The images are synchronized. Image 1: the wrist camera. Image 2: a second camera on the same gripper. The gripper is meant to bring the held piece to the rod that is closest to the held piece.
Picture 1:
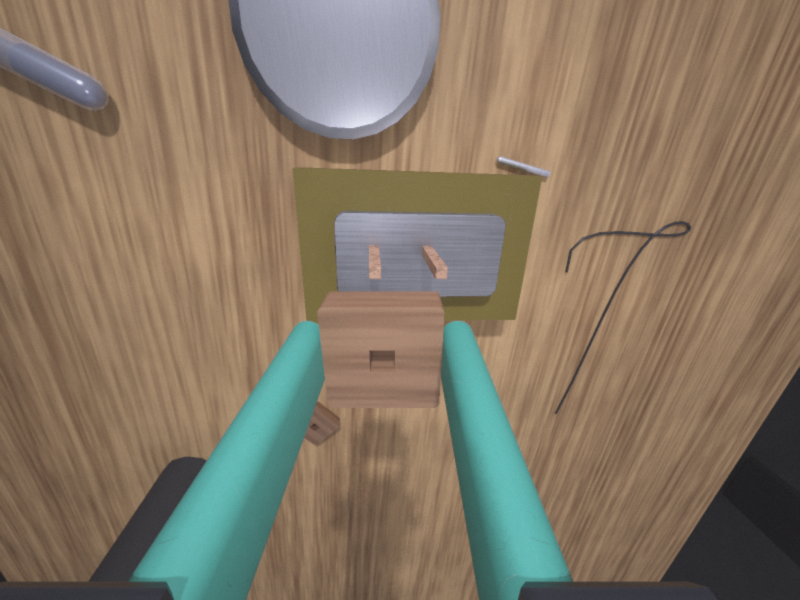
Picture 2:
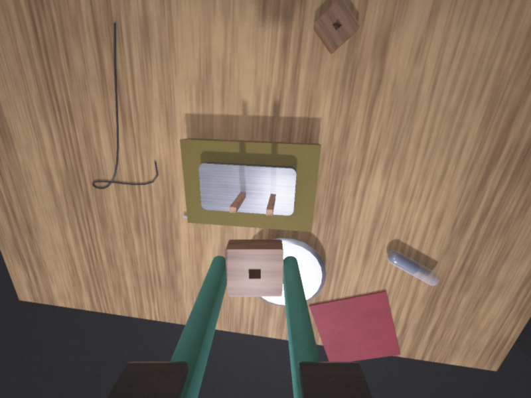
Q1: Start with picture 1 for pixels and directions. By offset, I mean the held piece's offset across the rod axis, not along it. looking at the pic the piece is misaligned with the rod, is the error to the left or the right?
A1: to the right

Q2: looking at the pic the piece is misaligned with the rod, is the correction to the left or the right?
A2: to the left

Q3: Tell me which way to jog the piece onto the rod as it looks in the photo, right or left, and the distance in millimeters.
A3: Left, 2 millimeters

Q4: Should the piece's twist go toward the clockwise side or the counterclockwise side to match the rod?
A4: clockwise

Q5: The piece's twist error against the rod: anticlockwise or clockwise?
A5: The twist error is anticlockwise.

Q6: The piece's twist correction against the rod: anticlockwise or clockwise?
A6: The twist correction is clockwise.

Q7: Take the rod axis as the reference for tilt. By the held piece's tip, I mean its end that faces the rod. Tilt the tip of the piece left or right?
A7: Left

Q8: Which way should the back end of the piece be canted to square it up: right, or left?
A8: It should be canted right.

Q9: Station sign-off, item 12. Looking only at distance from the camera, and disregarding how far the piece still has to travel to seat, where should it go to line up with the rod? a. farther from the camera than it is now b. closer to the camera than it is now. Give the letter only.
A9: a
